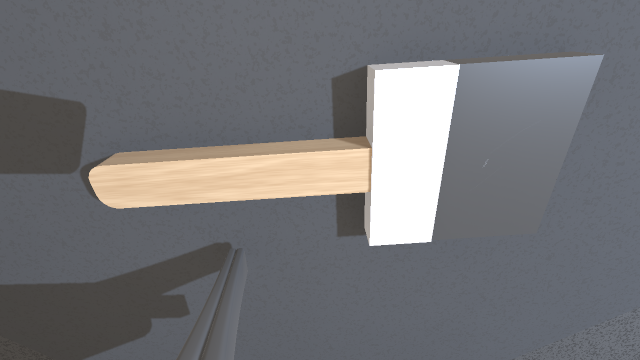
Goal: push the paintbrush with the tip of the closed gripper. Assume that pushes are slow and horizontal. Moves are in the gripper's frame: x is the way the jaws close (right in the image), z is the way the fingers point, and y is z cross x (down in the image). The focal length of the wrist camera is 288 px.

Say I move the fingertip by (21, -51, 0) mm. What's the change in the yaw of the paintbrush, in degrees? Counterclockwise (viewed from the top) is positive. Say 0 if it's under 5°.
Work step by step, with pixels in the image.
The push goes from (238, 259) to (278, 154).
In the image, it goes mostly up.
The center of mass is at (388, 162).
The push's line passes left of the center of mass.
Pushing up, left of the center of mass, turns it clockwise.
Answer: -15

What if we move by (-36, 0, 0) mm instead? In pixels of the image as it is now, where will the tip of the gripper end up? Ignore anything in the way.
(157, 260)

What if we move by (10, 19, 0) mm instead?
(265, 289)

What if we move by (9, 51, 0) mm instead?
(269, 330)

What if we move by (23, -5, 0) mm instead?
(290, 249)

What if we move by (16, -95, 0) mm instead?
(253, 17)

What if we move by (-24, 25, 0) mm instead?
(195, 298)
